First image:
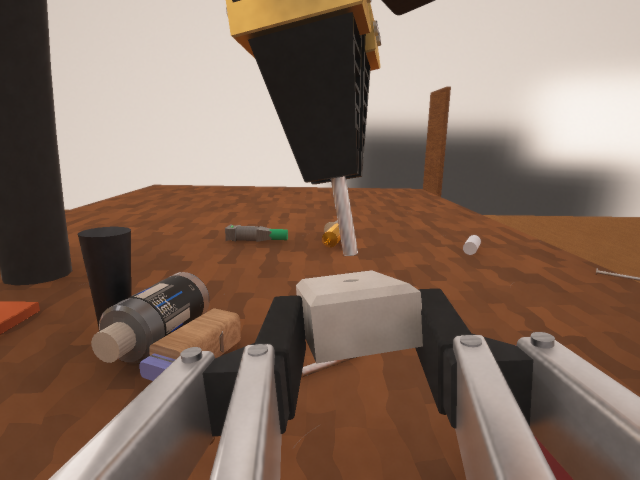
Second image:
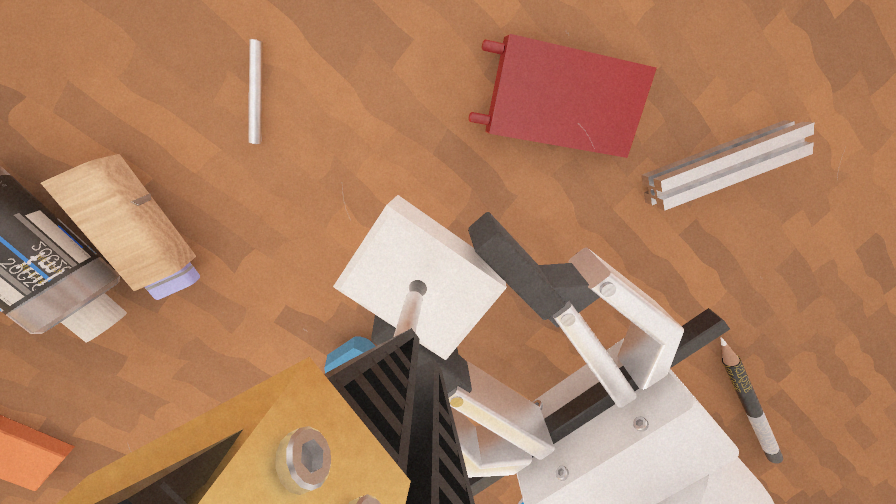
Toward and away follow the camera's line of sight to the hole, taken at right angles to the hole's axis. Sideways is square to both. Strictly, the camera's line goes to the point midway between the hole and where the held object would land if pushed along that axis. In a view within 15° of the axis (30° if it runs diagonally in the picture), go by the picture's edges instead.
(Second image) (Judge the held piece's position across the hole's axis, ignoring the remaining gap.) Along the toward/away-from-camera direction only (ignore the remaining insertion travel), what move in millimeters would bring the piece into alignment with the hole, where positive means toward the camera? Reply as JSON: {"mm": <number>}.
{"mm": -1}
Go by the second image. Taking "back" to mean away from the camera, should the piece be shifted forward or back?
back
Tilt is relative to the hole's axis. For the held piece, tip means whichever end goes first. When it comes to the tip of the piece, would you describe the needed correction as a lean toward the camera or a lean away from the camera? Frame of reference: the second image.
Away
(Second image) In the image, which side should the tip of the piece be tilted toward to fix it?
Right
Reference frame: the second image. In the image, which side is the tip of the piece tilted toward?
Left
